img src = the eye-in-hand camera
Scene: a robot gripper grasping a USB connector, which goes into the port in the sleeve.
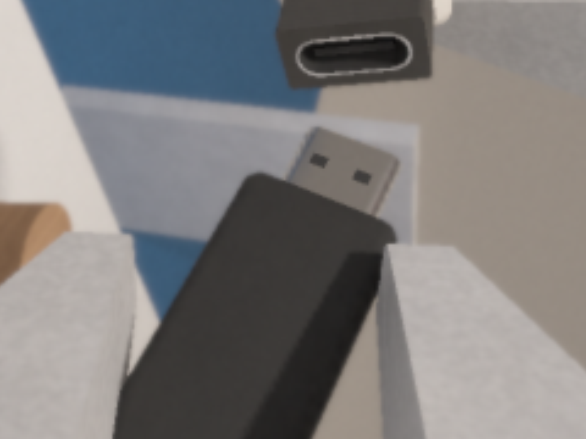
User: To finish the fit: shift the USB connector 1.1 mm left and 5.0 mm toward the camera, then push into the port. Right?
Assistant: Not yet. Tilt the USB connector's back end 16° right and 10° toward the camera, pivoting on its tip. Roll it 17° counterclockwise, as seen from its back end. Then make that move, and guide it straight in.
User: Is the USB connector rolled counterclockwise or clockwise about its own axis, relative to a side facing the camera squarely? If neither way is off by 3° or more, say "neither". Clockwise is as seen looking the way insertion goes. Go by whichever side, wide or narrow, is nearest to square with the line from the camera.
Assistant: counterclockwise
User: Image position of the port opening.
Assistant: (353, 54)
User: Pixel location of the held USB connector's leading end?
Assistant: (354, 147)
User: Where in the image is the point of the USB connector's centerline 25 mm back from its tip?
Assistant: (215, 417)
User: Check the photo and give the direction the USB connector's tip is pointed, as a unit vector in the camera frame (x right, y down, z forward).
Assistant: [0.45, -0.72, 0.53]
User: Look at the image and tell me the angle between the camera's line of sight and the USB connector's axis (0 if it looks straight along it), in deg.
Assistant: 55°
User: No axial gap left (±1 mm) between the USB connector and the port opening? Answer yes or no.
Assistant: no
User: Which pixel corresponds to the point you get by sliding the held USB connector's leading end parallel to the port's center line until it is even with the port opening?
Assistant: (360, 101)
